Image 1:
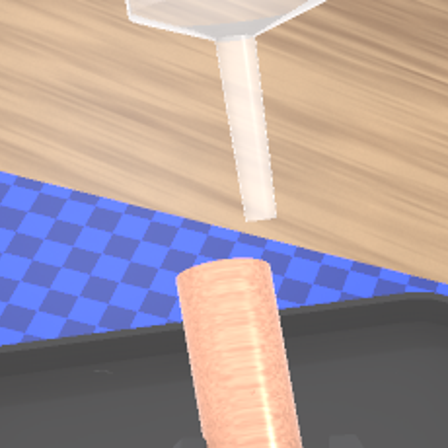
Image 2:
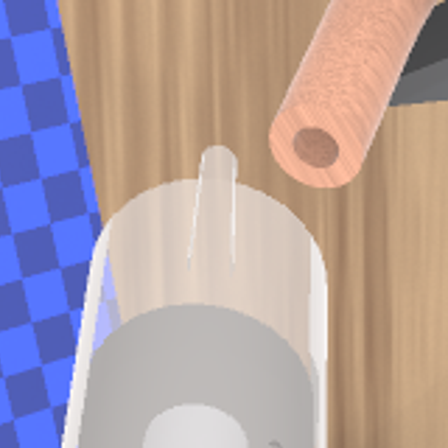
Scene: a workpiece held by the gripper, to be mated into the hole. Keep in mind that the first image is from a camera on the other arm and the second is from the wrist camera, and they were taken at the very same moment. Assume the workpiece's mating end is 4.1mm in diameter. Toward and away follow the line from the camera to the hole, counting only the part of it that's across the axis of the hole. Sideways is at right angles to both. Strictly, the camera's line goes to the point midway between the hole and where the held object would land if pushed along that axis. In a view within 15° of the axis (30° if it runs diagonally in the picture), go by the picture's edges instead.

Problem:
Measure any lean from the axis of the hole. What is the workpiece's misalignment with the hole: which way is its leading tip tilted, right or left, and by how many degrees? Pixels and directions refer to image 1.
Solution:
Left, 2 degrees
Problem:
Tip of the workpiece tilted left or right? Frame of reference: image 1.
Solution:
Left
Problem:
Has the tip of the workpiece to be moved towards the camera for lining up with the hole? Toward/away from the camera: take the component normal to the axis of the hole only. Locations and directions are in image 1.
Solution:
yes
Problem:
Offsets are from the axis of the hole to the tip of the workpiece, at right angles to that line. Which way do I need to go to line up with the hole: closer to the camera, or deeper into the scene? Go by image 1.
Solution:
Closer to the camera.
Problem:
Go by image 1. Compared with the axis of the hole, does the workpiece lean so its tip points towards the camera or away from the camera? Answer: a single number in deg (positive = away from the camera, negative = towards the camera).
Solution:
18
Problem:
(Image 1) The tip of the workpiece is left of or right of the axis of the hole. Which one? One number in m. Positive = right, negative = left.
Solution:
0.0048
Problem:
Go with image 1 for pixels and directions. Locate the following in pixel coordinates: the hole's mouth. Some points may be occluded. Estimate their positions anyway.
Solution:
[223, 273]
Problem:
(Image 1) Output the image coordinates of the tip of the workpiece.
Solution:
[261, 219]
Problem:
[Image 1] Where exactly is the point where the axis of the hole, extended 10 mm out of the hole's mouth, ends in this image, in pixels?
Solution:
[206, 178]
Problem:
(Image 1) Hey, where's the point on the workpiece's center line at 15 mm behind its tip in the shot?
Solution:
[239, 72]
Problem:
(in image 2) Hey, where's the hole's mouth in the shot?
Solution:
[315, 147]
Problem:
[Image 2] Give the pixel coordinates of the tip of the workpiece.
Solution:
[218, 161]
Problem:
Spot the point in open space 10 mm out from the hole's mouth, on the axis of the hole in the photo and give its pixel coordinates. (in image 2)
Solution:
[286, 212]
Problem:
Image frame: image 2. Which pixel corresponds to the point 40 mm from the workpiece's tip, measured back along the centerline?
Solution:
[198, 413]
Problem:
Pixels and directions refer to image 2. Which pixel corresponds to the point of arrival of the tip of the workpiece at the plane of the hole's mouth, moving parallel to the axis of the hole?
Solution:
[240, 117]
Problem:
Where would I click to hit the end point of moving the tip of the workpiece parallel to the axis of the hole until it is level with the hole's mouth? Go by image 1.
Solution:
[272, 282]
